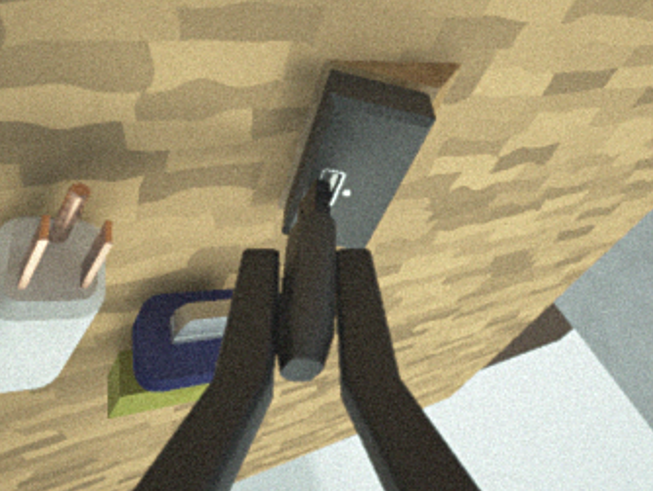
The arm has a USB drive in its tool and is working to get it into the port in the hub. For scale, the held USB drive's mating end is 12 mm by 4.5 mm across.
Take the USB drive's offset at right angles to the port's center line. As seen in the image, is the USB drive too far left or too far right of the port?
Too far left
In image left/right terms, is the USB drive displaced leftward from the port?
Yes
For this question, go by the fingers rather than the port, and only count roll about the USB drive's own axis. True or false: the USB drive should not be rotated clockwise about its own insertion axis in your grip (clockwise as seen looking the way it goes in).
True
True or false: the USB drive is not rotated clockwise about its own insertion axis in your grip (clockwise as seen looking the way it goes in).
False
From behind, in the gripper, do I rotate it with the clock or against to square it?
against
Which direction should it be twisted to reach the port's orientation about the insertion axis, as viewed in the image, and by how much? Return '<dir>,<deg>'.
counterclockwise,10
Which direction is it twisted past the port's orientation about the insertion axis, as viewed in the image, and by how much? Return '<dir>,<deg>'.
clockwise,10
